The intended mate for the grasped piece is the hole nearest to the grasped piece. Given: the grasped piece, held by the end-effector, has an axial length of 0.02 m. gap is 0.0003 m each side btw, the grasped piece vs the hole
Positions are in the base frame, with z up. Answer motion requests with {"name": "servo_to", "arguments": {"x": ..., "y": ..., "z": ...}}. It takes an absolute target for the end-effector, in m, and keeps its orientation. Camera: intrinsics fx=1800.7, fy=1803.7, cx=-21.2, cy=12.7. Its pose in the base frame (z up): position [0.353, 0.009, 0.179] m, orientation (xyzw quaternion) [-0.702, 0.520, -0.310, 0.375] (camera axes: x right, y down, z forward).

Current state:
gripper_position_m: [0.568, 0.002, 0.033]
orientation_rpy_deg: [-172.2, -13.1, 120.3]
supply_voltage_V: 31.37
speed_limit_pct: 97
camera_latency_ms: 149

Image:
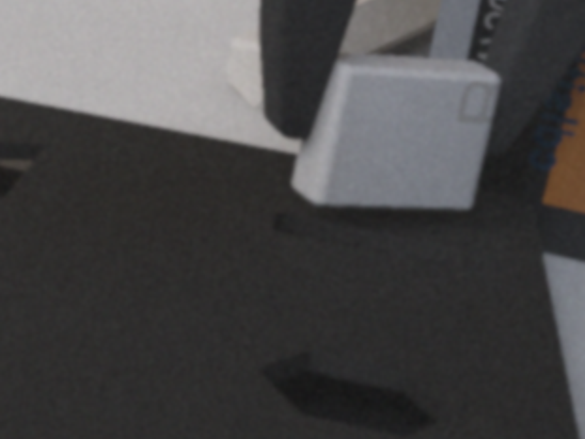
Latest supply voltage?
31.37 V

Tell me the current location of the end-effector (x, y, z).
[0.568, 0.002, 0.033]

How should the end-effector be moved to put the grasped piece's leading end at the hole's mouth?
{"name": "servo_to", "arguments": {"x": 0.558, "y": 0.003, "z": 0.034}}
